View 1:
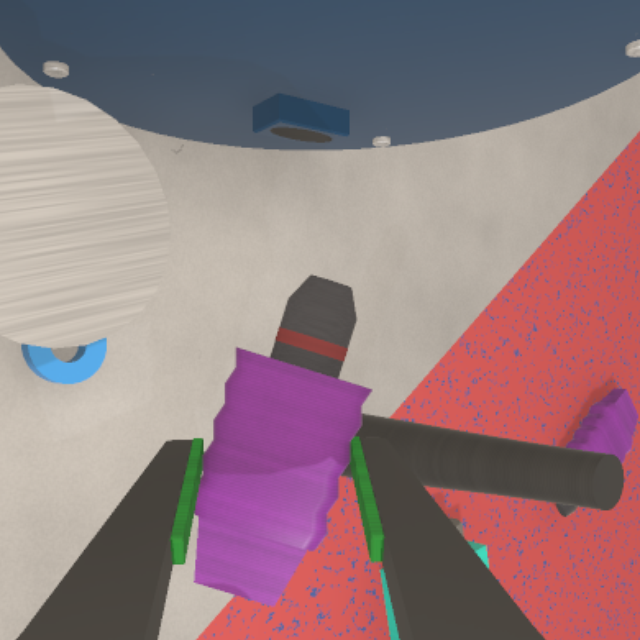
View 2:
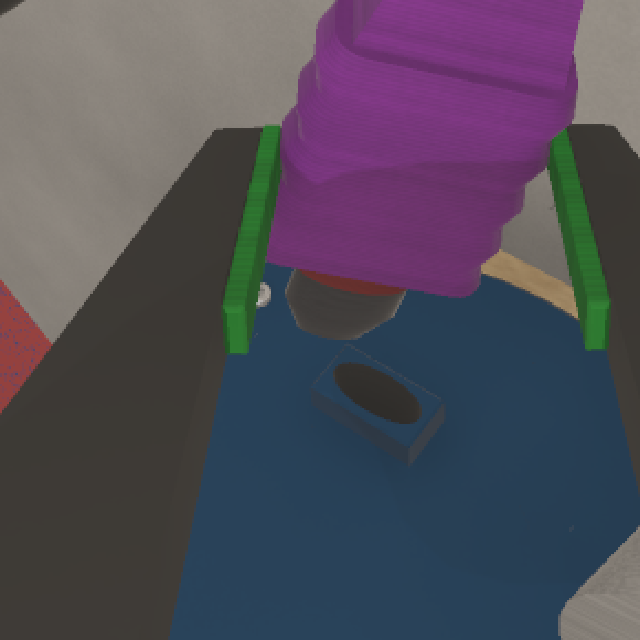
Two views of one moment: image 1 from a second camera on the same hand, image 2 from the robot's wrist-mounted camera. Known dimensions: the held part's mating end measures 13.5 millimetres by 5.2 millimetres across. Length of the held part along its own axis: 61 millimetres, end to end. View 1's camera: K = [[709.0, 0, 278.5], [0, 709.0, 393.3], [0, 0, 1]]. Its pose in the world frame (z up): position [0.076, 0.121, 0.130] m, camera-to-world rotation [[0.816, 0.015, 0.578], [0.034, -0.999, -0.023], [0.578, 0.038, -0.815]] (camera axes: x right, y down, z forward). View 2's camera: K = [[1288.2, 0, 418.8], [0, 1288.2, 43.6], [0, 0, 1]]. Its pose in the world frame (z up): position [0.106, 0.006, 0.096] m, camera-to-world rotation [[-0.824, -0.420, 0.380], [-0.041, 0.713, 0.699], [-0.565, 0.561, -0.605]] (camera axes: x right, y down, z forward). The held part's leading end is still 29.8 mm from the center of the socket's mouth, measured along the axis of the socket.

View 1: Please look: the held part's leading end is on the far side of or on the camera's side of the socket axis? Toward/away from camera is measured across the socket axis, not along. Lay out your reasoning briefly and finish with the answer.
View 1: tip at (331, 281), socket at (301, 135)
View 2: tip at (328, 327), socket at (377, 392)
Let g be the gap along the axis, d the offset away from view 1's camera, and s the offset to the right in view 1
s ≈ 5.4 mm
In view 1 it looks 25.8 mm out along the axis: 0.96 g + 0.29 d - 0.01 s = 25.8
In view 2 it looks 7.9 mm out along the axis: 0.54 g + 0.84 d = 7.9
Solving: g = 29.9 mm, d = -9.8 mm
So: Camera's side

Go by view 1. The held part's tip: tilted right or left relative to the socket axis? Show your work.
Tip at (331, 281)
50 mm back along its center line: (252, 534)
If it were straight, that would be at (333, 545)
The difference has a component of 81.0 px left
At about 5.25 px/mm, that's 81.0 / 5.25 = 15.4 mm
Its rear end leans asin(15.4 / 50) = 18° that way, so its tip points right
So: Right

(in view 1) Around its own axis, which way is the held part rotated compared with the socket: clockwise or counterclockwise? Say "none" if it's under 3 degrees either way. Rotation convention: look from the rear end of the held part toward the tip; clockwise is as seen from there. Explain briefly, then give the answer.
Across its tip, its midline runs from (311, 275) to (351, 287)
Matched to the socket, that would run from (315, 274) to (346, 287)
So it's rolled about 35° counterclockwise
So: Counterclockwise

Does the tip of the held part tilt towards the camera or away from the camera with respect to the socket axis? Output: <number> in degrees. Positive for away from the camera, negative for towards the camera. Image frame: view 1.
1
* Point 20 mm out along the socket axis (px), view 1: (302, 237)
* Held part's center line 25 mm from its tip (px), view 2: (388, 197)
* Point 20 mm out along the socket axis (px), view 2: (372, 308)
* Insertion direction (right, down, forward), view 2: [0.01, 0.74, 0.68]
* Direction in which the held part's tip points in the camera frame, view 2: [-0.30, 0.70, 0.64]
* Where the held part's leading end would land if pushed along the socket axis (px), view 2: (340, 456)
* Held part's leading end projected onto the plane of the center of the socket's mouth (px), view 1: (329, 118)
